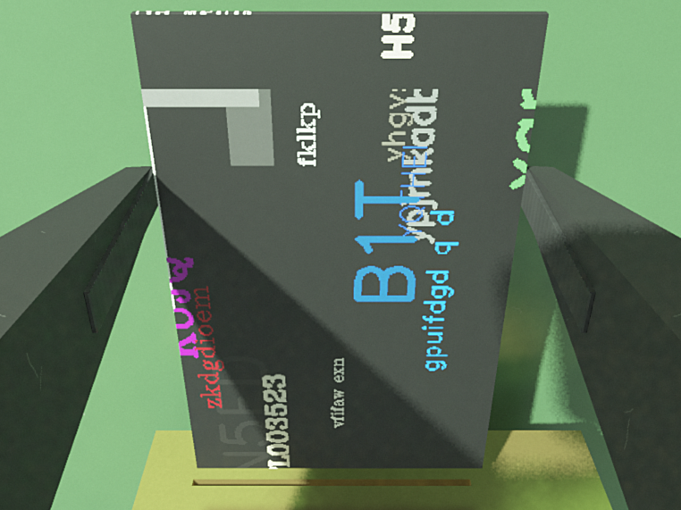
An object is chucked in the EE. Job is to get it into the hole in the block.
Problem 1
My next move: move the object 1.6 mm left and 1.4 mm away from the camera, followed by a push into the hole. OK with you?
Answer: Yes. It's already straight, so go ahead.
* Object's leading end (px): (339, 467)
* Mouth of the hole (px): (331, 482)
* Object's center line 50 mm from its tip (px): (339, 245)
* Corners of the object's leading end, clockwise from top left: (205, 465), (473, 465), (474, 469), (204, 469)
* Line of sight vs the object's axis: 39°
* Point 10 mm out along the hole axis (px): (331, 447)
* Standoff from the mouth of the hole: 6.1 mm
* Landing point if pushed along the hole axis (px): (339, 488)
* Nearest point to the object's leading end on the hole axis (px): (331, 461)
